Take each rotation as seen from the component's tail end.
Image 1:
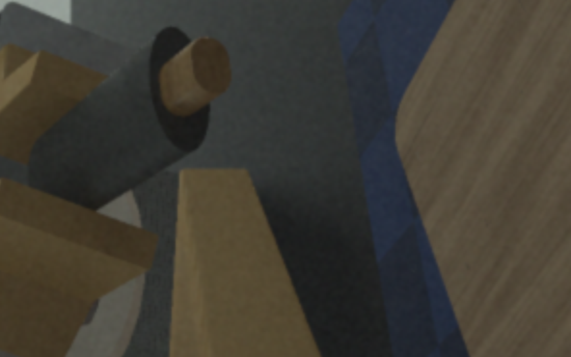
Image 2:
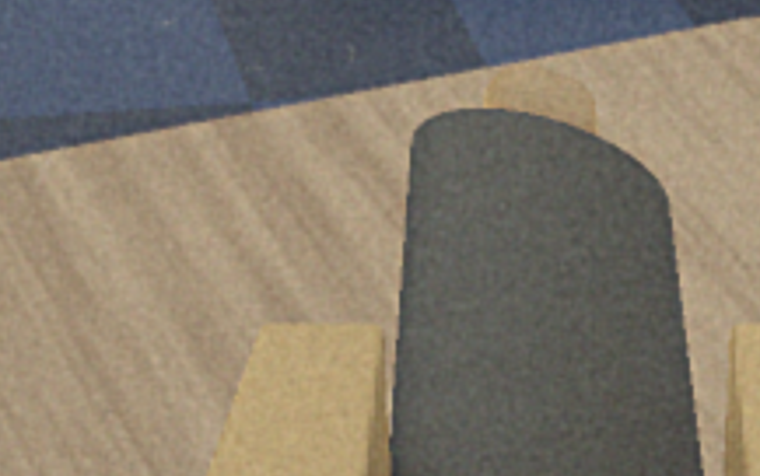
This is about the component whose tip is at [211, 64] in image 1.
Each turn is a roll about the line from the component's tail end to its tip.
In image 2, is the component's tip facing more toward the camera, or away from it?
Away
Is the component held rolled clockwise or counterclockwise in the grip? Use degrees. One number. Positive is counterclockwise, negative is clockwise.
-22
